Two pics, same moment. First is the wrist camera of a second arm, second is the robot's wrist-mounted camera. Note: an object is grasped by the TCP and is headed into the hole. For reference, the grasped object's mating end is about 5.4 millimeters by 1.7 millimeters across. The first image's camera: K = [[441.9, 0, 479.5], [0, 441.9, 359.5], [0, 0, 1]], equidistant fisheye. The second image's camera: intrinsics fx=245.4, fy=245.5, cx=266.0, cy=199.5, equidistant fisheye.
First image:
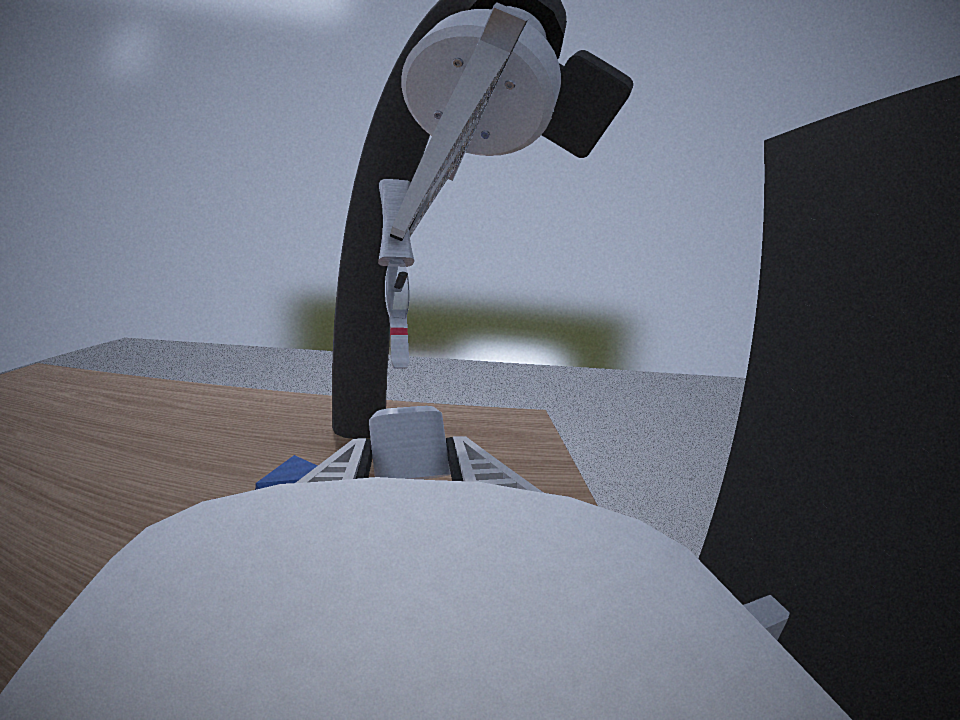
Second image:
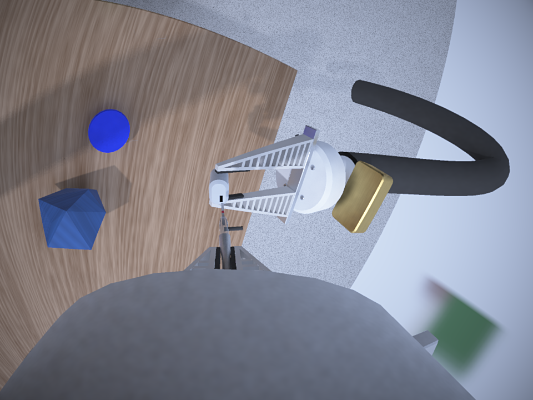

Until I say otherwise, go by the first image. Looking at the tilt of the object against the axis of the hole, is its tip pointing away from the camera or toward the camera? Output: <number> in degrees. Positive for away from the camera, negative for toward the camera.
2
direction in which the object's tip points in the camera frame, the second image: [-0.18, -0.55, 0.82]
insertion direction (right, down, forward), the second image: [-0.14, -0.58, 0.80]
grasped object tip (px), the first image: (400, 367)
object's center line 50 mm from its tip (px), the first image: (395, 230)
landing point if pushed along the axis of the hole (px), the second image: (222, 194)
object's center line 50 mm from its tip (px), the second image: (226, 257)
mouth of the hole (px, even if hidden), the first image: (392, 410)
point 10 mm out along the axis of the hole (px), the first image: (388, 378)
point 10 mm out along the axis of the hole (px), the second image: (221, 206)
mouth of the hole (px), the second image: (221, 198)
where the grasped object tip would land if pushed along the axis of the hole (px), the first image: (405, 408)
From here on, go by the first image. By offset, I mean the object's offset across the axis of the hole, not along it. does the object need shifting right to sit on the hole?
no
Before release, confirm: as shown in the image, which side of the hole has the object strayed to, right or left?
Right
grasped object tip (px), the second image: (222, 205)
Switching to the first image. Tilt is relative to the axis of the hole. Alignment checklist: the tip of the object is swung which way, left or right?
left
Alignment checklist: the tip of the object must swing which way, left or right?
right
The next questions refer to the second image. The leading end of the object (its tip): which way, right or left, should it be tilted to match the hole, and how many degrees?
Right, 2°
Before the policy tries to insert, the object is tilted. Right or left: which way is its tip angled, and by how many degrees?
Left, 2 degrees
